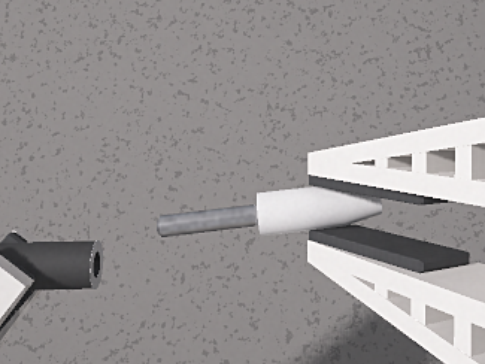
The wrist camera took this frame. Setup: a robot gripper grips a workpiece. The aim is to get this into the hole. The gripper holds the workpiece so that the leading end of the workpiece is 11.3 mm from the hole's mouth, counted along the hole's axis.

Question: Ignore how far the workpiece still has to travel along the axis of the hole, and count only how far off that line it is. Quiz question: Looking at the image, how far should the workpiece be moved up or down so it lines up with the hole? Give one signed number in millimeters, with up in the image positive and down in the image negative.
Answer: -6.5 mm
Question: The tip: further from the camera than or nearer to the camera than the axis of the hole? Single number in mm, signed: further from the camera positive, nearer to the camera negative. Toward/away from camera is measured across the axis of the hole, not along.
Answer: -4.0
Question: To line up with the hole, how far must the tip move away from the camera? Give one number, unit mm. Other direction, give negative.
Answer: 4.0
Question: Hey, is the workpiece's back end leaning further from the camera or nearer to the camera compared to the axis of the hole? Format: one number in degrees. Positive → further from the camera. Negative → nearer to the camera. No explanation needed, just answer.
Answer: -2
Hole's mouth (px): (96, 264)
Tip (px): (158, 226)
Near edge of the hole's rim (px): (93, 265)
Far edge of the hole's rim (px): (99, 264)
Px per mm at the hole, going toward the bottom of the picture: 5.6
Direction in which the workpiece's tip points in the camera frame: [-0.99, 0.10, -0.12]
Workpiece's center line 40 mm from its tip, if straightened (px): (378, 223)
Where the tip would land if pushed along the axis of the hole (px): (92, 227)
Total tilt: 6 degrees
